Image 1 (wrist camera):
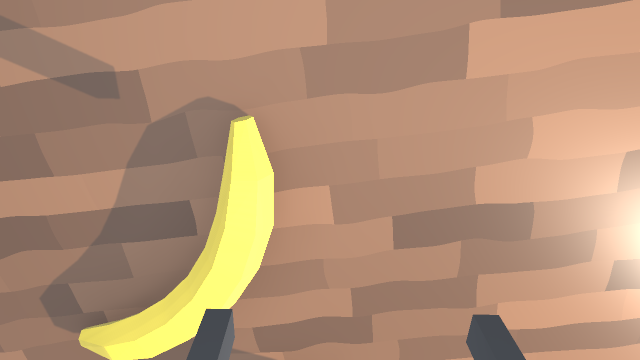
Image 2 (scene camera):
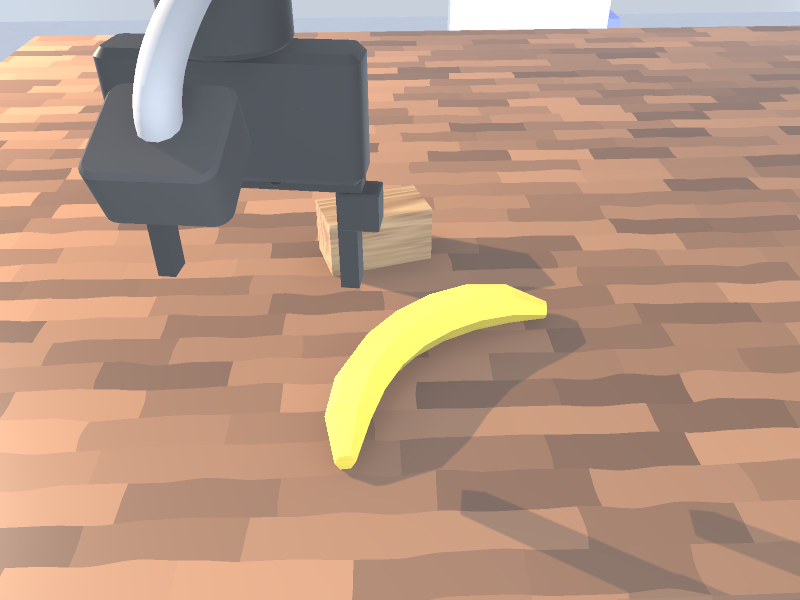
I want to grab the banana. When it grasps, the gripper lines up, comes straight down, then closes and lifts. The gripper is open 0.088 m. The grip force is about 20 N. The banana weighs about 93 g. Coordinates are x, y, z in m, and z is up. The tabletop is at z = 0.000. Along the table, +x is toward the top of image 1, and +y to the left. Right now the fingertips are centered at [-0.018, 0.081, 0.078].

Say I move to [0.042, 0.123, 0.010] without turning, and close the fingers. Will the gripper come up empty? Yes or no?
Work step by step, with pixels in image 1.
Open fingertips: [164, 118] and [348, 124]
Their height above the table: 0.010 m
Way in: clear.
The fingers overlap it by 0.003 m from their tips.
They meet a corner or a slope.
That's too steep for friction to hold.
Answer: Yes

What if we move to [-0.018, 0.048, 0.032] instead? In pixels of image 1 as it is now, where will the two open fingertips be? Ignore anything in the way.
[322, 251] and [501, 255]

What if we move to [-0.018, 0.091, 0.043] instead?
[230, 265] and [421, 269]

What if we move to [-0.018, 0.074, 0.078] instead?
[253, 322] and [487, 327]
